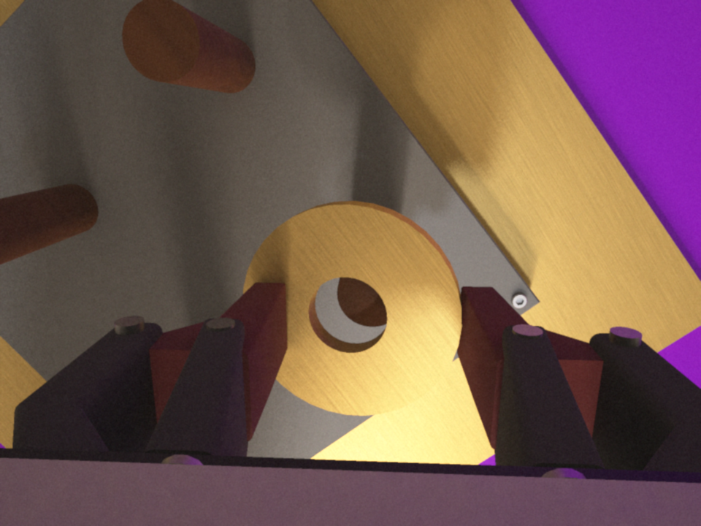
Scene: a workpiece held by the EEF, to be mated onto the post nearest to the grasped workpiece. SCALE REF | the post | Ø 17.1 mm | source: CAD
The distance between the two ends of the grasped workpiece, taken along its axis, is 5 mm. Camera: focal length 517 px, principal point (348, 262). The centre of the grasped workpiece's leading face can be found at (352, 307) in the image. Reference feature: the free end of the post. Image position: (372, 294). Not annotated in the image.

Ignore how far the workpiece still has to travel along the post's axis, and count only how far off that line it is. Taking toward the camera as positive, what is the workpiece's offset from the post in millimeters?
-1.1 mm
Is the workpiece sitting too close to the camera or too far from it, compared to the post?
Too far
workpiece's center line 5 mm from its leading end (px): (347, 315)
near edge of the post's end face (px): (374, 260)
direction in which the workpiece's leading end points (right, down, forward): [0.22, -0.26, 0.94]
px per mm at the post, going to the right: 4.1
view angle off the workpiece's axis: 24°
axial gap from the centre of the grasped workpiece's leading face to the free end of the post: 7.2 mm
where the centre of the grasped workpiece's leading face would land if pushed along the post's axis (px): (353, 297)
